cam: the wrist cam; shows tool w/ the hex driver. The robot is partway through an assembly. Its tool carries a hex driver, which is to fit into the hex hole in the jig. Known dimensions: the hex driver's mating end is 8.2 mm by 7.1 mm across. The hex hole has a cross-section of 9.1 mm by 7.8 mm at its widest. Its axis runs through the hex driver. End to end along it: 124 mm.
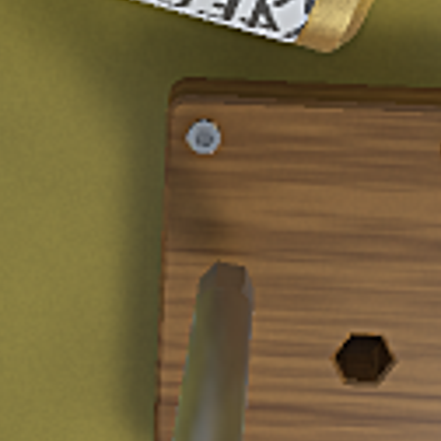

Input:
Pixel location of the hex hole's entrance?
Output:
(363,359)
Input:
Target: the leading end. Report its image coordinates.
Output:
(226,284)
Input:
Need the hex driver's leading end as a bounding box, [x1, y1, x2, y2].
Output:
[204, 263, 249, 305]
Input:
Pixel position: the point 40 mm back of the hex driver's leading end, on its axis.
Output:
(210,418)
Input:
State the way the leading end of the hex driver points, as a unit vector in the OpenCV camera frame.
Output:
[0.11, -0.46, 0.88]
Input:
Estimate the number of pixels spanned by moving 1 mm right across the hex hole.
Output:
6.6
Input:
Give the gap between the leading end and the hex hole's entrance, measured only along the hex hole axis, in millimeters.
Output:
5.8 mm
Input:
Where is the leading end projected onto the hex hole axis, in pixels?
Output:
(367,376)
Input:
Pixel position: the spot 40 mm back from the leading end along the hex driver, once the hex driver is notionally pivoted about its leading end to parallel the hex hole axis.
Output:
(229,415)
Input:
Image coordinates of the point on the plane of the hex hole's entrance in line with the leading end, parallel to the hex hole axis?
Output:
(226,269)
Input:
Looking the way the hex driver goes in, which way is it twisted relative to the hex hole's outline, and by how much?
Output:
Clockwise, 9°
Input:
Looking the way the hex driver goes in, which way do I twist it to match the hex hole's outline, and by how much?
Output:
Counterclockwise, 9°
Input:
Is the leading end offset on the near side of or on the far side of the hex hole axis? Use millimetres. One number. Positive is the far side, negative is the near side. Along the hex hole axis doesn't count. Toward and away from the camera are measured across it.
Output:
-17.9
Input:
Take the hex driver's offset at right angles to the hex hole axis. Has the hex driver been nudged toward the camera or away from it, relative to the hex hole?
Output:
Toward it
